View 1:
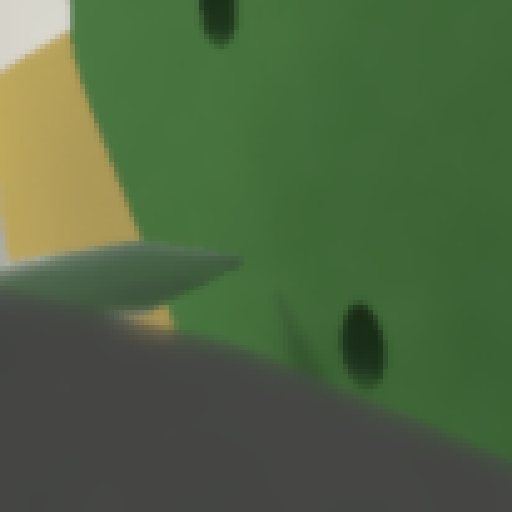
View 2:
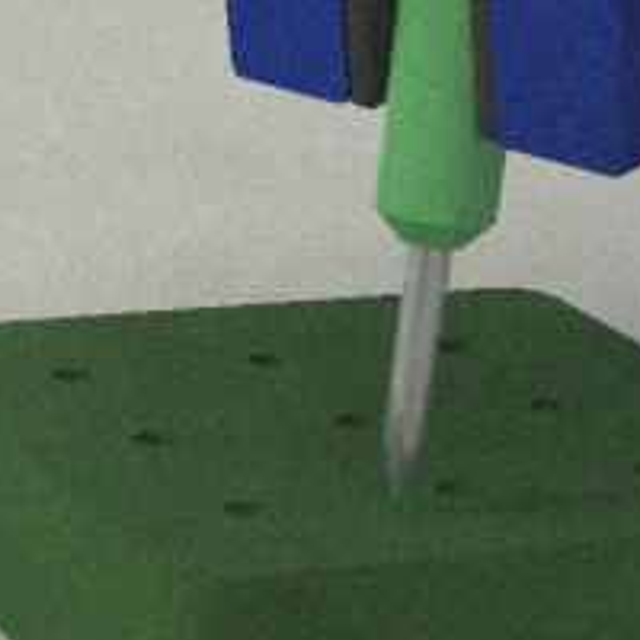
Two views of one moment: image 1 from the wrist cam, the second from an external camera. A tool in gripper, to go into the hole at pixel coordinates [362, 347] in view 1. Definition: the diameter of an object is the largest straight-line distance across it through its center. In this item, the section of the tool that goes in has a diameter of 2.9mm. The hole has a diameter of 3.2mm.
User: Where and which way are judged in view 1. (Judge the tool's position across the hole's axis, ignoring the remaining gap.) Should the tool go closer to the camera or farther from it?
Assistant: Closer

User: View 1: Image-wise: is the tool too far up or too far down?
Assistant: Too far up

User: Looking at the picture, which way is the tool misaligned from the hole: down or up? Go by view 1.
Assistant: Up

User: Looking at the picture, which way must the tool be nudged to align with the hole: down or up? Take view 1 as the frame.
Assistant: Down

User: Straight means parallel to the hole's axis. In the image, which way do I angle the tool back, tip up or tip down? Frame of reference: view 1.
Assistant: Tip down
